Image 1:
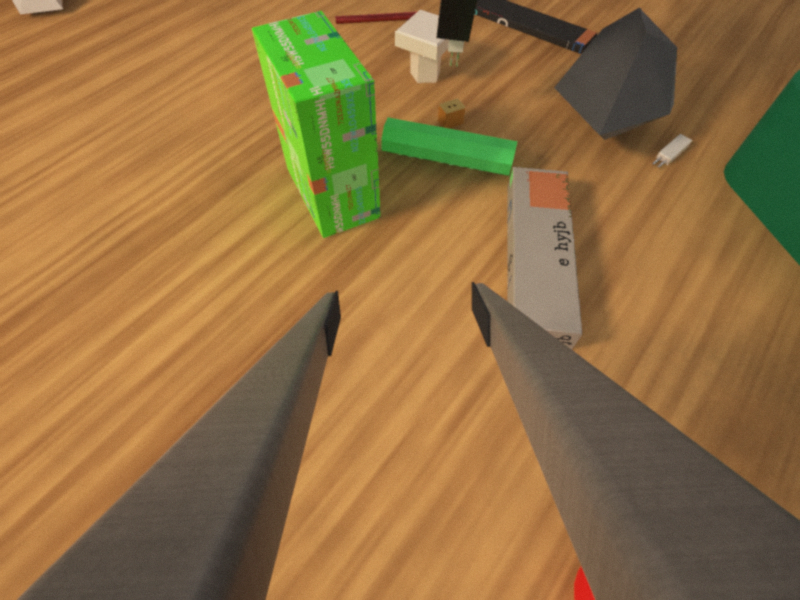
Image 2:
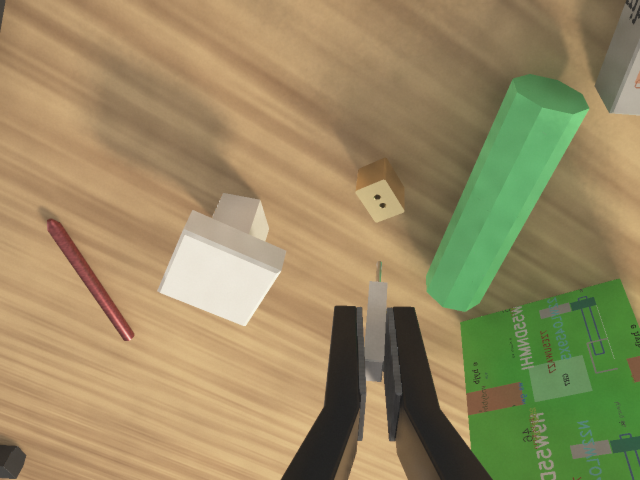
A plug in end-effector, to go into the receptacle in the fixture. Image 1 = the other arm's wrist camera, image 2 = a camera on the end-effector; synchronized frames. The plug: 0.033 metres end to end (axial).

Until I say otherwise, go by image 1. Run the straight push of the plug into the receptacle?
No. Turn the plug 31° anticlockwise, as seen from its back end. Shift the plug 1.6 mm to the right and 1.0 mm further from the camera. Then guide it straight in.
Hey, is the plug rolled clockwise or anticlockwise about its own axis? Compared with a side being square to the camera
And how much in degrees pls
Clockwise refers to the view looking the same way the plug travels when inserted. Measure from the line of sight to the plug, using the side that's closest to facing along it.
Hard to tell from this view: probably between 11° clockwise and 35° anticlockwise. A closer look or another angle would help.
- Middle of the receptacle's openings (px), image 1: (452, 105)
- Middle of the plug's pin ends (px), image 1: (453, 65)
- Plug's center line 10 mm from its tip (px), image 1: (455, 48)
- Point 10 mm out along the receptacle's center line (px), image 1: (453, 91)
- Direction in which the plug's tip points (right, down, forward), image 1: [0.00, 0.53, 0.85]
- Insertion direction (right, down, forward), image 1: [0.00, 0.53, 0.85]
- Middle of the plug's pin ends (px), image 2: (379, 267)
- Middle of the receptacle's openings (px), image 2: (380, 201)
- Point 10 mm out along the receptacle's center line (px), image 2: (378, 222)
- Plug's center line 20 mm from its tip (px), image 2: (375, 325)
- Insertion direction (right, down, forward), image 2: [0.12, -0.66, 0.74]
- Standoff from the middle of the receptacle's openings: 26.7 mm
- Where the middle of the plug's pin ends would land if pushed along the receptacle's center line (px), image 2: (382, 206)
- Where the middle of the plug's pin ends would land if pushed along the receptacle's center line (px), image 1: (449, 106)
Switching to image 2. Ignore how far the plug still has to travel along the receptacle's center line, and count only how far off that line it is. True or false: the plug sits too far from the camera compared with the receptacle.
True
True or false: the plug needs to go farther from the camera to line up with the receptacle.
False
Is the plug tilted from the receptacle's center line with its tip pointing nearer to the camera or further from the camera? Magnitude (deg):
0°
